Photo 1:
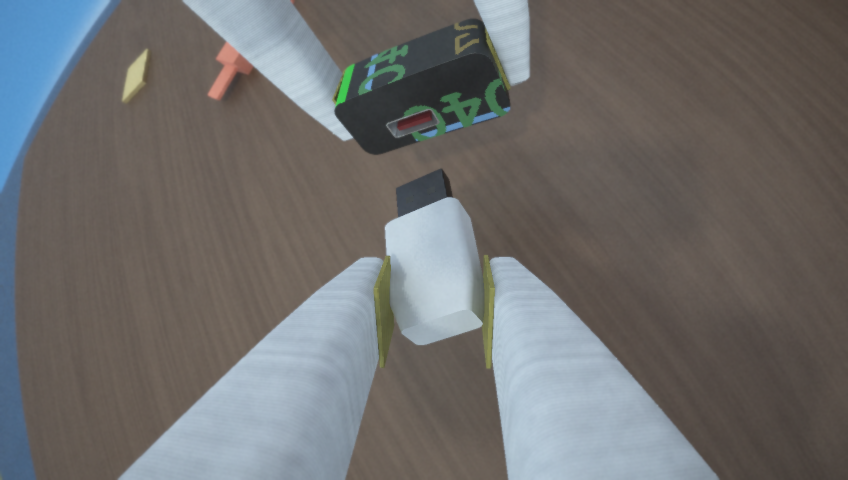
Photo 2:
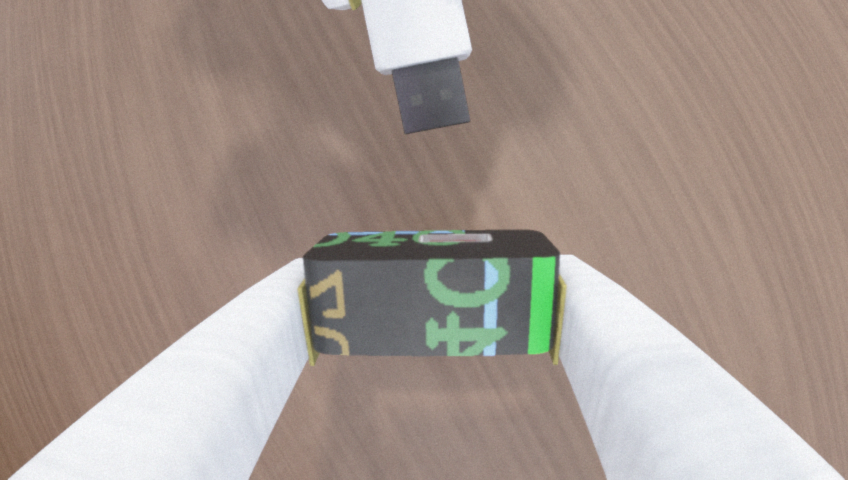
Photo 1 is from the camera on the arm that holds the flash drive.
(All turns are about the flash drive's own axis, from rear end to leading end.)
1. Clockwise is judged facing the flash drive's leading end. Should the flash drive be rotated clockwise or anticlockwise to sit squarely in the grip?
Anticlockwise
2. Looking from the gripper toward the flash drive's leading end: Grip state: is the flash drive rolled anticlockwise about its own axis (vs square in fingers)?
Yes
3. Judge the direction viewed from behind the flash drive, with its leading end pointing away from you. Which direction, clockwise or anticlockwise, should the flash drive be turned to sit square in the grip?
Clockwise
